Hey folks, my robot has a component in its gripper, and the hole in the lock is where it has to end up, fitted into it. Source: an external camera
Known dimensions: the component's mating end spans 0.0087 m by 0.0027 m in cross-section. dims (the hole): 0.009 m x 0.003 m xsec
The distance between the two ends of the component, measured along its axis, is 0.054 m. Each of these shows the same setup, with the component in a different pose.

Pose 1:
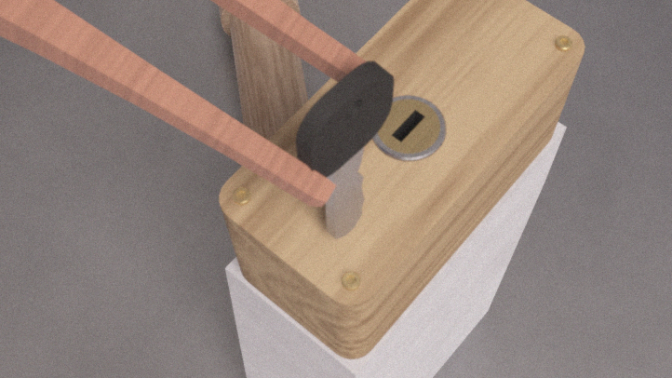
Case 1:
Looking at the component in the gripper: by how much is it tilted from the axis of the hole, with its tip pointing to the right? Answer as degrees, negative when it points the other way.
-1

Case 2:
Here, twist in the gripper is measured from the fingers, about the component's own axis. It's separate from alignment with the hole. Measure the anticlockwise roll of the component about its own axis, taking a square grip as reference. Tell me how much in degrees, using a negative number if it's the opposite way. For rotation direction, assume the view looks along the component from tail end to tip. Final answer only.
-18

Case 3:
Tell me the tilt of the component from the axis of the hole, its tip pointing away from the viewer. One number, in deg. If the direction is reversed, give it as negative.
0

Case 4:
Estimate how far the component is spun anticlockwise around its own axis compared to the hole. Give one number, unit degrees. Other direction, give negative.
-4

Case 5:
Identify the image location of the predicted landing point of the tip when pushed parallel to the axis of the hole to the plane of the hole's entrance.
(345, 228)

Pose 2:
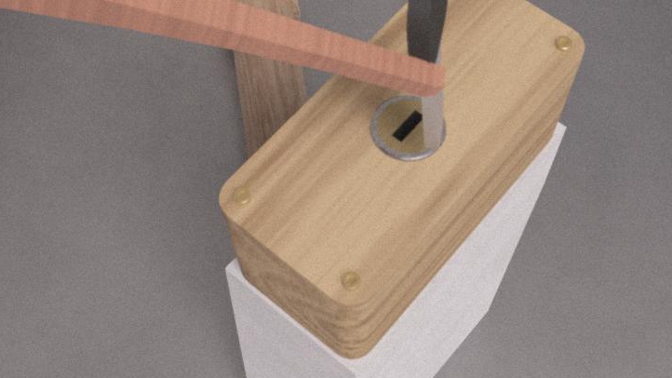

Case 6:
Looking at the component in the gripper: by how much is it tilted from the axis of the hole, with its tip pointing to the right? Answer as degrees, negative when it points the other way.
6

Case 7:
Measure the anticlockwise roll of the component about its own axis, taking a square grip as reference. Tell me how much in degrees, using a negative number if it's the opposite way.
-7

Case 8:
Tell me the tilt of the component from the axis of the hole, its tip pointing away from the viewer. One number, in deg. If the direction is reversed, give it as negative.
0

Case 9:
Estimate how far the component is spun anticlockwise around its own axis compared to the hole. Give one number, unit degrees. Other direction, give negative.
28

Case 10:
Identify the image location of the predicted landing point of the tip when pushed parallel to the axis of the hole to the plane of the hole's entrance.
(431, 160)

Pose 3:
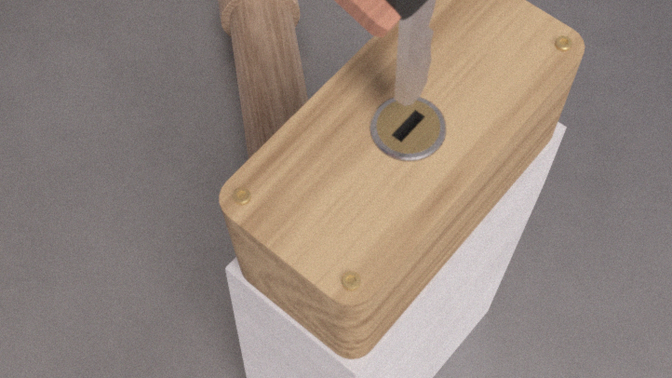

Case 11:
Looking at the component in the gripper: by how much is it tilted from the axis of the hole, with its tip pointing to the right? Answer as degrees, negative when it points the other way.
0

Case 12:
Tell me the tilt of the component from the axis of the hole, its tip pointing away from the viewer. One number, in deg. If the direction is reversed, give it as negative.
0

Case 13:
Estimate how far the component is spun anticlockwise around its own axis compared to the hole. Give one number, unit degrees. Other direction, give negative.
0

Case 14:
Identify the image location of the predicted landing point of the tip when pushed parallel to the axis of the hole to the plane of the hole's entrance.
(408, 126)

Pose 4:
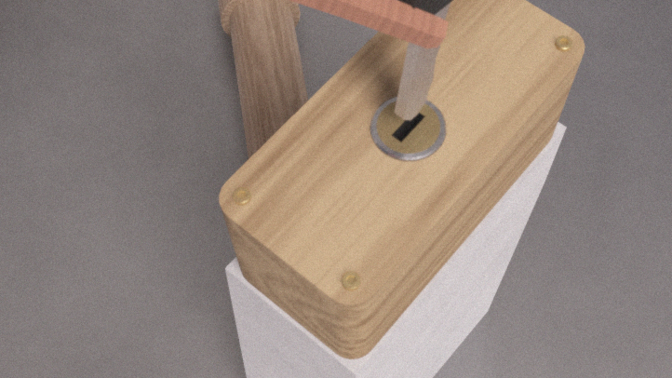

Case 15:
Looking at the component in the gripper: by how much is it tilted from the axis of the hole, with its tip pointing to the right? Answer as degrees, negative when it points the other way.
-5

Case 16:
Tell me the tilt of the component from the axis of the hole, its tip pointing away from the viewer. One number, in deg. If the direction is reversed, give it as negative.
-7

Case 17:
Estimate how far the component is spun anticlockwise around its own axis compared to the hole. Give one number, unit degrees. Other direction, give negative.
-3

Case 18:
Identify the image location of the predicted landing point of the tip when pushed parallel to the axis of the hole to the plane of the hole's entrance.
(408, 126)

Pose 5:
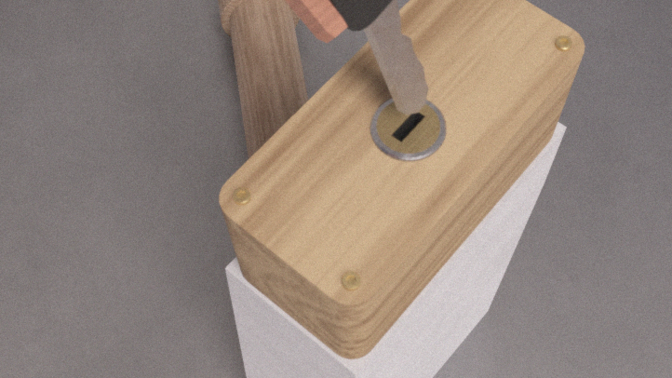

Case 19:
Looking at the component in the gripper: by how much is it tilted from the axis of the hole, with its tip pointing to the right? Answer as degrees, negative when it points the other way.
16

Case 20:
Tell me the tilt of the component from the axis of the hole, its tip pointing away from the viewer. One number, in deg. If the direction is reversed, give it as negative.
-2

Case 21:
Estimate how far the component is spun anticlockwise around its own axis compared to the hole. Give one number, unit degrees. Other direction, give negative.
0

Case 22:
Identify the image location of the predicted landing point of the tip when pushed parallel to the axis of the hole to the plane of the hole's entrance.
(415, 119)

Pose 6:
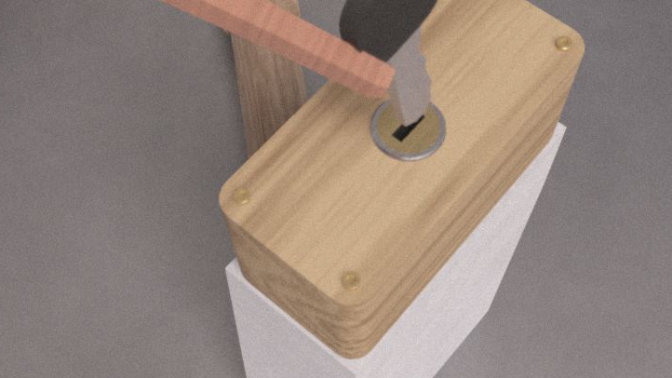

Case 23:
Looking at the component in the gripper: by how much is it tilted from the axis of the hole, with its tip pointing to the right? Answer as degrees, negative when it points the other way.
7

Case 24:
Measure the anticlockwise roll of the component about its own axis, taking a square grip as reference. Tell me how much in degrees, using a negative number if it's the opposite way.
-23

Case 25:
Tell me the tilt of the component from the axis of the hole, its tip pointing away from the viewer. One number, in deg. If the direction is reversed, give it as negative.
10

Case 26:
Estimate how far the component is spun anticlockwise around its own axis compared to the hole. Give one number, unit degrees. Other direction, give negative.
-2

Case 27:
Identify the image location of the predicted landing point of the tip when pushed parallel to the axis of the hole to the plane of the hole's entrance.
(410, 164)

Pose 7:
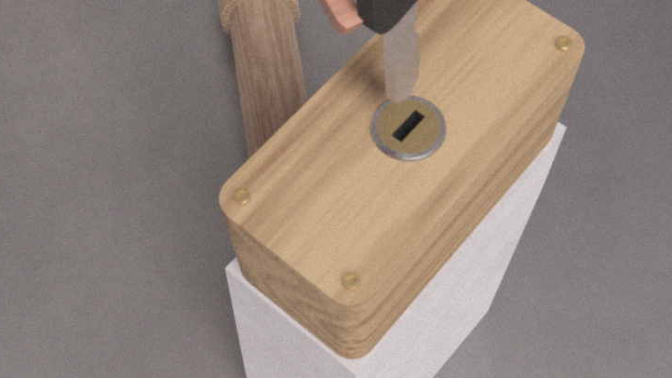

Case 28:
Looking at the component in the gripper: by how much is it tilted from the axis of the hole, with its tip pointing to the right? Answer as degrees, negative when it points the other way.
3

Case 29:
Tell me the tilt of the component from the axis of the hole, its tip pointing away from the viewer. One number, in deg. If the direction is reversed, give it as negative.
6

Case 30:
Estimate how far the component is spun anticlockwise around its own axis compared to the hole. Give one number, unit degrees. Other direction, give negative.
1

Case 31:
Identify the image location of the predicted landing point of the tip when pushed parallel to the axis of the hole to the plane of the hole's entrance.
(401, 118)
